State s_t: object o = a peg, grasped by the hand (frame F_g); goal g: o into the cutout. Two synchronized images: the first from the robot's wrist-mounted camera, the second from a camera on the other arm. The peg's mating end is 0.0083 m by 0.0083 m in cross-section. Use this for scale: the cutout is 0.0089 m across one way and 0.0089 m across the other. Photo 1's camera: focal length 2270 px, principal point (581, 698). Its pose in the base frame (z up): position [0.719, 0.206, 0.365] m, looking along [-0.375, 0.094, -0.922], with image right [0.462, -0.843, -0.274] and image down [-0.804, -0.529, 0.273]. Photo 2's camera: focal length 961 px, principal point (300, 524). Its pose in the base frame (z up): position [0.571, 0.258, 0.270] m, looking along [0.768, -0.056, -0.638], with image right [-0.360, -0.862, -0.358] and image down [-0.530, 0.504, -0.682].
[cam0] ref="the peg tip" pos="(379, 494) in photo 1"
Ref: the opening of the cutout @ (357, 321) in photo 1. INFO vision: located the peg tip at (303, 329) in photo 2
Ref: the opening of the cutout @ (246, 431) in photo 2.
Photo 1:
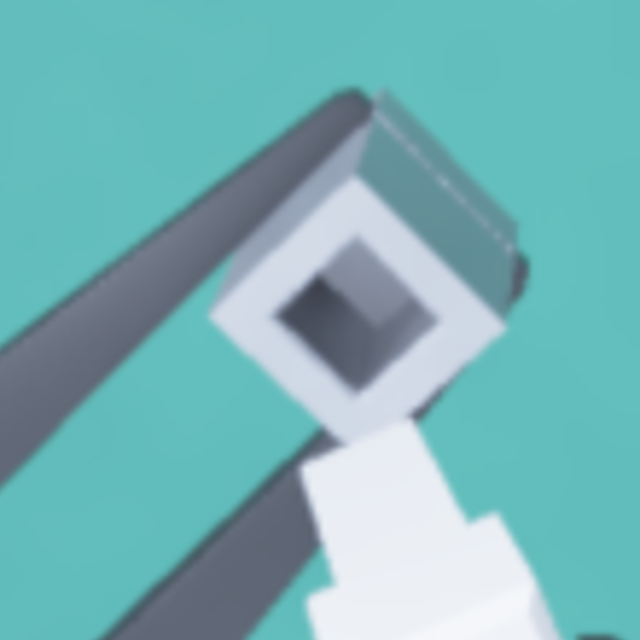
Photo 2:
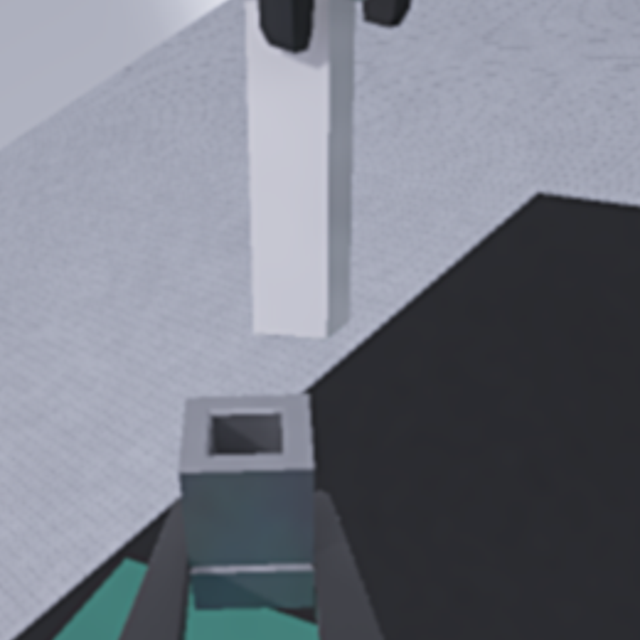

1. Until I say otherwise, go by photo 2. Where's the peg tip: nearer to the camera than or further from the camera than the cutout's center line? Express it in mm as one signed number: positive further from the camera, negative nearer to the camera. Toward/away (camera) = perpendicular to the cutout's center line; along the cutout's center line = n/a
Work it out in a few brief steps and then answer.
Photo 2: tip at (303, 329), cutout at (246, 431)
Photo 1: tip at (379, 494), cutout at (357, 321)
Let g be the gap along the axis, d the offset away from photo 2's camera, and s the offset to the right in photo 2
s ≈ 7.0 mm
In photo 2 it looks 10.9 mm out along the axis: 0.82 g + 0.58 d - 0.02 s = 10.9
In photo 1 it looks 11.2 mm out along the axis: 0.38 g - 0.81 d + 0.45 s = 11.2
Solving: g = 15.4 mm, d = -2.7 mm
So: -2.7
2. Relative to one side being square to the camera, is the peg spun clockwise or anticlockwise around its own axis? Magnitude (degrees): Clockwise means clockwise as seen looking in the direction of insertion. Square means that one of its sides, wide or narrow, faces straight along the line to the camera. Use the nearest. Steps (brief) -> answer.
Across its tip, its midline runs from (268, 326) to (338, 332)
Square to the camera, that would run from (265, 329) to (340, 328)
So it's rolled about 20° clockwise
So: 20 degrees clockwise
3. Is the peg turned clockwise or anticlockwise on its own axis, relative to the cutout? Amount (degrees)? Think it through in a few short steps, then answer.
Across its tip, its midline runs from (268, 326) to (338, 332)
Matched to the cutout, that would run from (265, 329) to (340, 328)
So it's rolled about 22° clockwise
So: 22 degrees clockwise
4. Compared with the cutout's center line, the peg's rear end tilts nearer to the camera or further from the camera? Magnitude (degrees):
16 degrees further
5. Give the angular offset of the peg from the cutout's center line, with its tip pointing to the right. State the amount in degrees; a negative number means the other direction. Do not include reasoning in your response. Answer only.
-1
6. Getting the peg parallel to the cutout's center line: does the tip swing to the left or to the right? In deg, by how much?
1 degree right
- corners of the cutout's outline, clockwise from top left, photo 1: (273, 318), (355, 240), (440, 324), (358, 398)
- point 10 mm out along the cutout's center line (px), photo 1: (342, 373)
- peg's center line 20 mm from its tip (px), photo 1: (414, 577)
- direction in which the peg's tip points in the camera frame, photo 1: [-0.19, -0.34, 0.92]
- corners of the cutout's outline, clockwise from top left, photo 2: (211, 411), (281, 409), (283, 451), (208, 453)
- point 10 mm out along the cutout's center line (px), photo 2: (242, 360)
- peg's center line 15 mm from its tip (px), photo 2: (302, 185)
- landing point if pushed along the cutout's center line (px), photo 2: (304, 442)
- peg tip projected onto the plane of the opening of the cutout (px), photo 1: (398, 406)
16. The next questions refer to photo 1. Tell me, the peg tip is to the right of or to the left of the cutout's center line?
right
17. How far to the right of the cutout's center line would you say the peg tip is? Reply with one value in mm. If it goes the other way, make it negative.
4.6
